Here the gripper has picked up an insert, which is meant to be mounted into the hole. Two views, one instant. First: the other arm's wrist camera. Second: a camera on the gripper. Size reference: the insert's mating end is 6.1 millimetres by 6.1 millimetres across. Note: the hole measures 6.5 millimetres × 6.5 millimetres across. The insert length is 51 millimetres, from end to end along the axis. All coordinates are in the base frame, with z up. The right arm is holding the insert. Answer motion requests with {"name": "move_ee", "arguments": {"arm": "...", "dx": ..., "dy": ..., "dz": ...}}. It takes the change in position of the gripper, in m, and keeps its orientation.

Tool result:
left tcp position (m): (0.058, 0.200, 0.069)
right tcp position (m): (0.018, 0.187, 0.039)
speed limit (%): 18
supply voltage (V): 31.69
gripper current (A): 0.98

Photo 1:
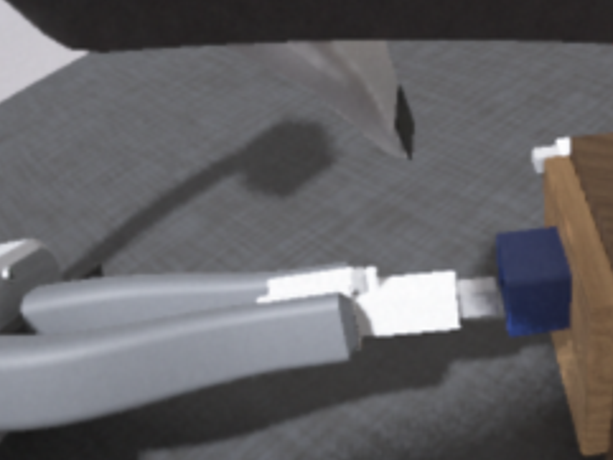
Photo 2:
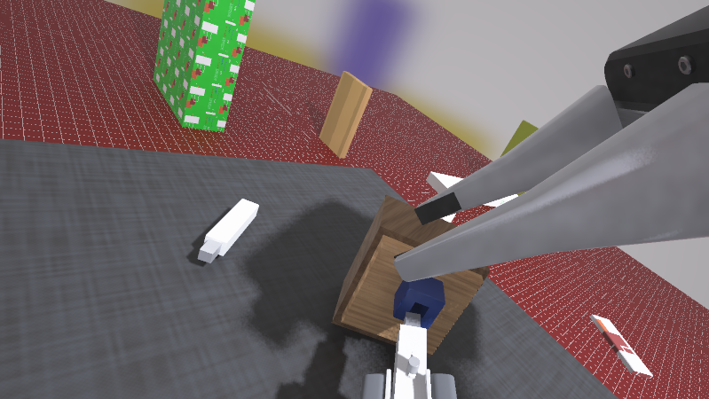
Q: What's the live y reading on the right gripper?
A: 0.187

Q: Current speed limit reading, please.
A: 18%
